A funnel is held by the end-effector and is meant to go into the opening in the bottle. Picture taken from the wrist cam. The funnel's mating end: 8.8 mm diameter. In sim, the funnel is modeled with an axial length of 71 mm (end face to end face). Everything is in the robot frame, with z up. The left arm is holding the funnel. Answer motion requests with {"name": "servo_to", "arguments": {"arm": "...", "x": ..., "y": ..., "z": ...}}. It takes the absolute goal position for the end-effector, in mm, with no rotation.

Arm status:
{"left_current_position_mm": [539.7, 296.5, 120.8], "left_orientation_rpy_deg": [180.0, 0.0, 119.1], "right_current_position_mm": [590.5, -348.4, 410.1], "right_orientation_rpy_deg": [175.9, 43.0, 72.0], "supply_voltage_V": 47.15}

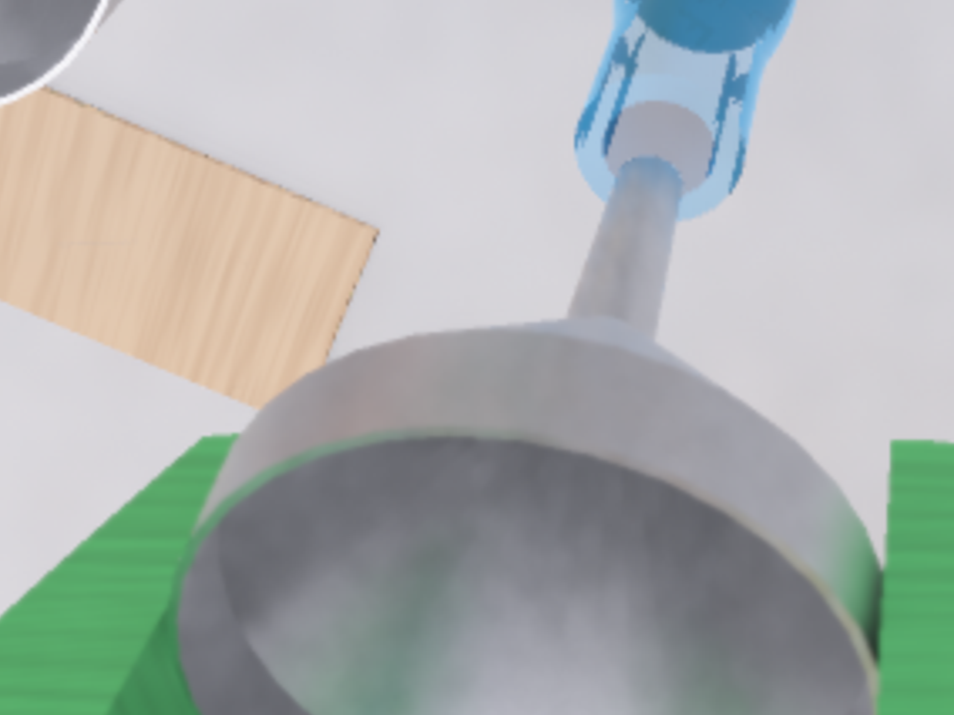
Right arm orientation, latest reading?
[175.9, 43.0, 72.0]
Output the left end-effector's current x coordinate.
539.7 mm
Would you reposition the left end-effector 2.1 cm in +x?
{"name": "servo_to", "arguments": {"arm": "left", "x": 560.7, "y": 296.5, "z": 120.8}}
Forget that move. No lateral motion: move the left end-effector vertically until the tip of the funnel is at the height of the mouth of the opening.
{"name": "servo_to", "arguments": {"arm": "left", "x": 539.7, "y": 296.5, "z": 113.8}}
